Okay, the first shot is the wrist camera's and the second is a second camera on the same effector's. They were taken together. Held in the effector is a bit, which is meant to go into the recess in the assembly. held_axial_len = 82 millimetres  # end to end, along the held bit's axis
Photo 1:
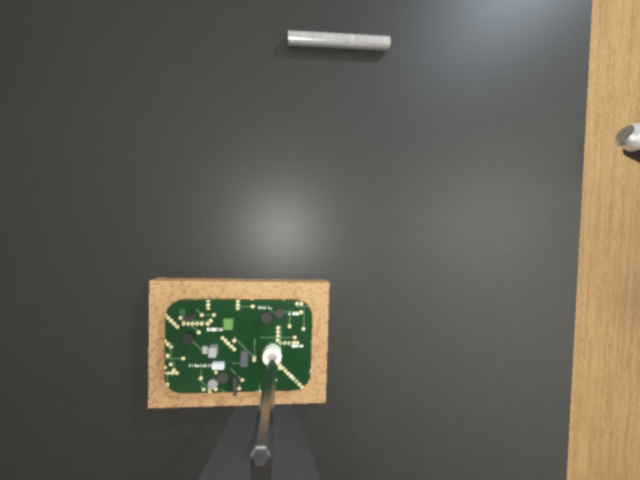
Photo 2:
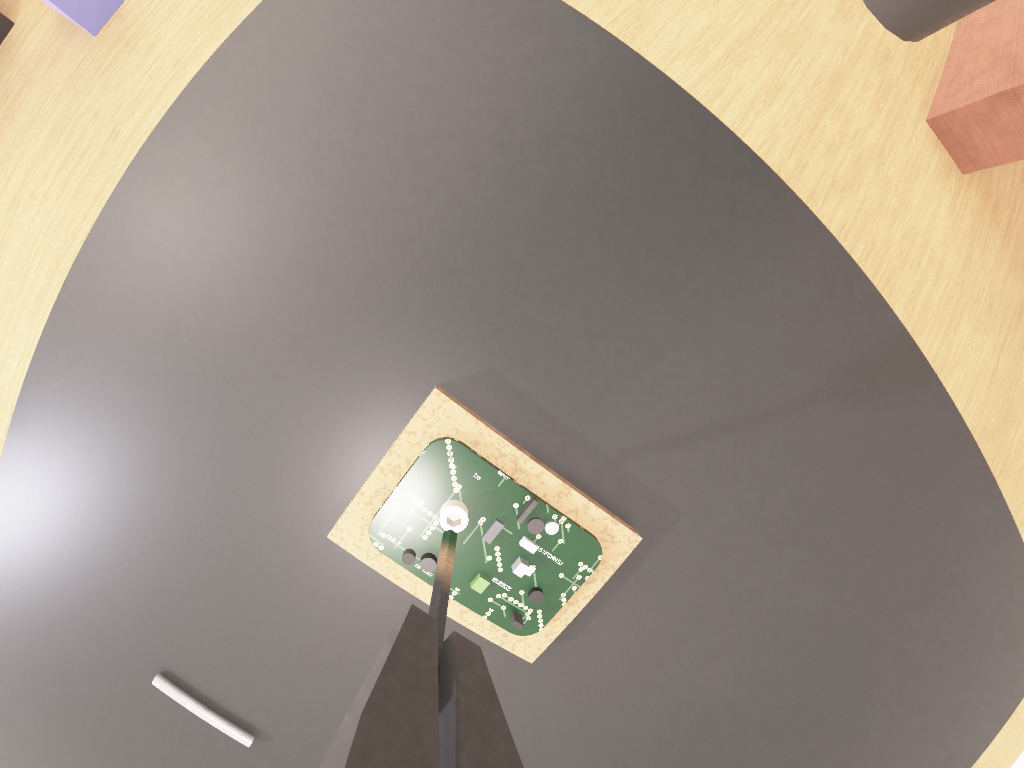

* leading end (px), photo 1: [271, 364]
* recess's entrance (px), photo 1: [271, 357]
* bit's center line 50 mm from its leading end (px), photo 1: [266, 405]
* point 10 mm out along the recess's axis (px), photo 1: [271, 365]
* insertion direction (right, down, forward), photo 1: [-0.11, -0.04, 0.99]
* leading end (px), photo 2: [450, 535]
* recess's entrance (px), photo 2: [453, 520]
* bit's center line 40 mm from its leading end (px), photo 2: [439, 603]
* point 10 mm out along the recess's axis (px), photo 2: [453, 530]
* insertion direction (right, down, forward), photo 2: [-0.10, -0.10, 0.99]
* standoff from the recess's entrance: 12 mm
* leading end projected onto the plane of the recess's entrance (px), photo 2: [450, 522]
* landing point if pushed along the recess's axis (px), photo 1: [272, 355]
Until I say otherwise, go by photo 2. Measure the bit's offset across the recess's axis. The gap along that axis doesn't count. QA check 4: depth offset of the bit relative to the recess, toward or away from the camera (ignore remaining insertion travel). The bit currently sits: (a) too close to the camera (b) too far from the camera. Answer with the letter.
b
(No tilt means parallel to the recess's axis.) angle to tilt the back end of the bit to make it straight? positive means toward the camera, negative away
+5.9°
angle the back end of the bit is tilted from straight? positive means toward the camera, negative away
-5.9°
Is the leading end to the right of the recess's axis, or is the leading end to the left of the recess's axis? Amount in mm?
left, 1 mm
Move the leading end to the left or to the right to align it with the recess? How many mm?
right, 1 mm
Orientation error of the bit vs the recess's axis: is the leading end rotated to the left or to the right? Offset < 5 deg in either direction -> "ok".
ok
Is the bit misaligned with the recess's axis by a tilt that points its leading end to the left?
no
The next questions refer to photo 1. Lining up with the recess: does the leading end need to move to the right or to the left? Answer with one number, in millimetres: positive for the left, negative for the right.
0
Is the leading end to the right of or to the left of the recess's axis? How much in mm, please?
0 mm
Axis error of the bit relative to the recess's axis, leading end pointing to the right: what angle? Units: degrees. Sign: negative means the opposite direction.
1.0
